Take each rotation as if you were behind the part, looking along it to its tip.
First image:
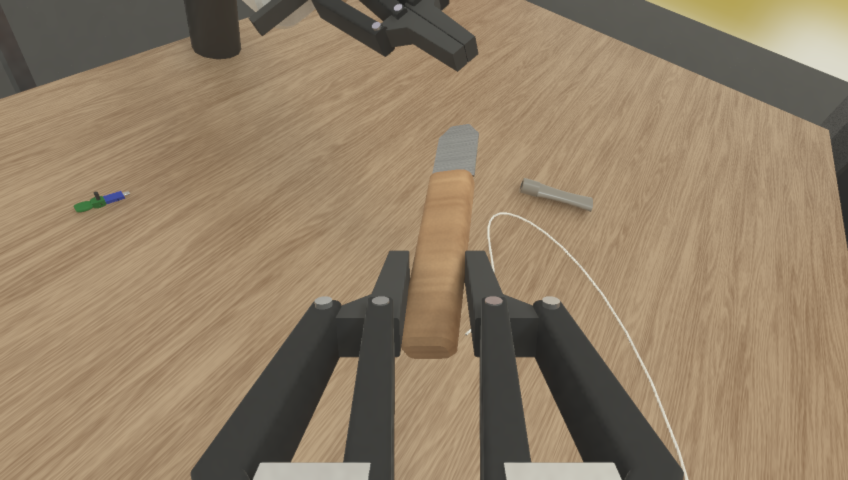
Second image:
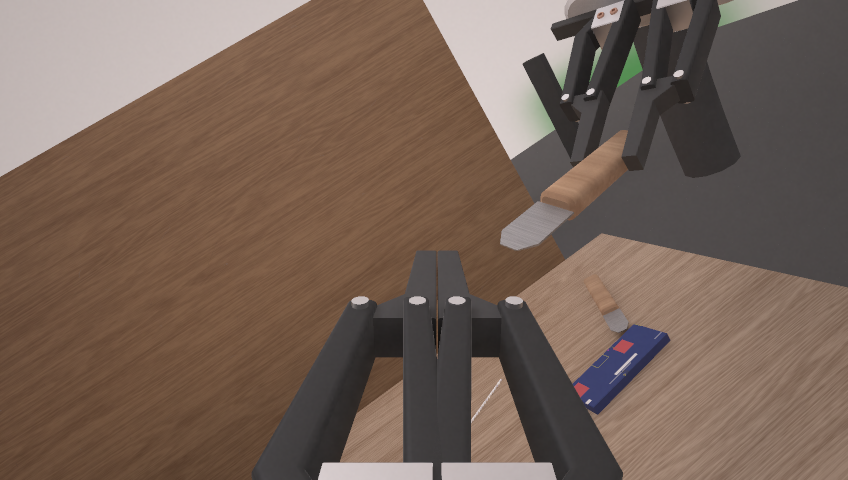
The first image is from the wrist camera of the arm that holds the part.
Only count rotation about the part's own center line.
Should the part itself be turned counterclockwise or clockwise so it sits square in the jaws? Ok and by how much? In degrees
Clockwise, 16°

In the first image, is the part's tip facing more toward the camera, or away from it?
Away
